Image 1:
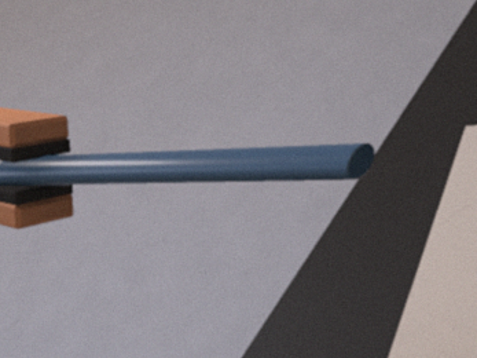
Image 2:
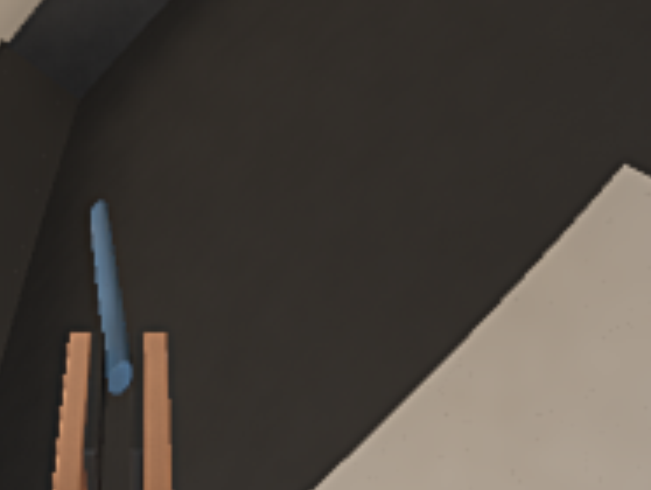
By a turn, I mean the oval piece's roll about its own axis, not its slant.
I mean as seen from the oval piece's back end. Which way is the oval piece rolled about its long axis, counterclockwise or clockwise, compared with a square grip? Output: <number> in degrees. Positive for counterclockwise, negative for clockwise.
-20
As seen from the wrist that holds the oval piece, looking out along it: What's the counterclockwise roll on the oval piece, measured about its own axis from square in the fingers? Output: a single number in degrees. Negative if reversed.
-20
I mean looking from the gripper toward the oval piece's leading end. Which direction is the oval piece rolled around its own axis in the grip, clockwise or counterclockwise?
clockwise
